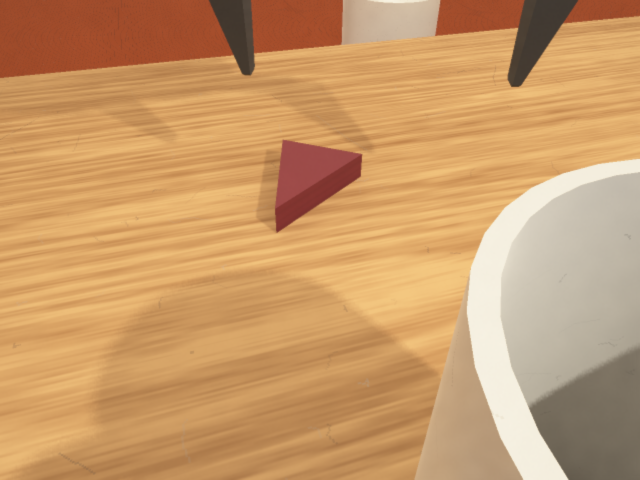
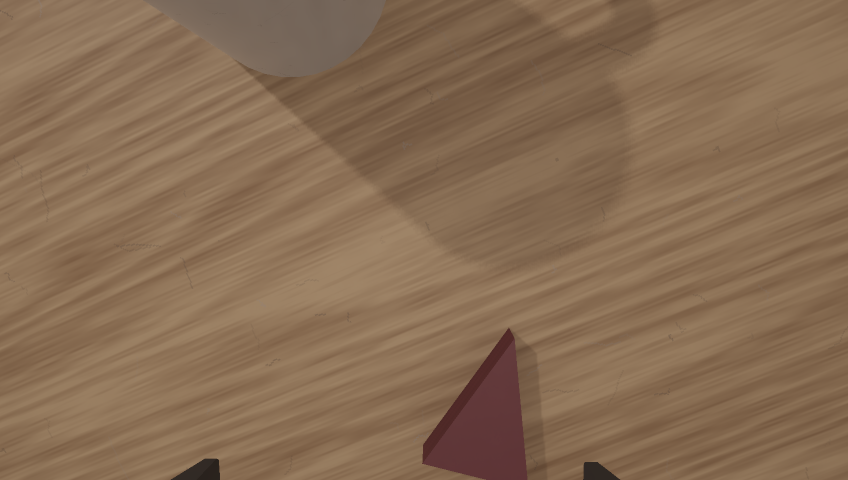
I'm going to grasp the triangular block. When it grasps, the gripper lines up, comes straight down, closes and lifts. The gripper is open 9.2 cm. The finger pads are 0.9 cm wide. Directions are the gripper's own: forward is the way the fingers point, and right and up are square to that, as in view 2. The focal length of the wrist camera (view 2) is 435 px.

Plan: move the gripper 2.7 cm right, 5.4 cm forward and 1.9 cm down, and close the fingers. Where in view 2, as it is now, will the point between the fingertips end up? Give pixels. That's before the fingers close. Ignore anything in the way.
(482, 429)

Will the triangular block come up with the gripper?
Yes.

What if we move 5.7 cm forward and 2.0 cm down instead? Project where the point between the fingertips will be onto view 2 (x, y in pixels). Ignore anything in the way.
(412, 426)
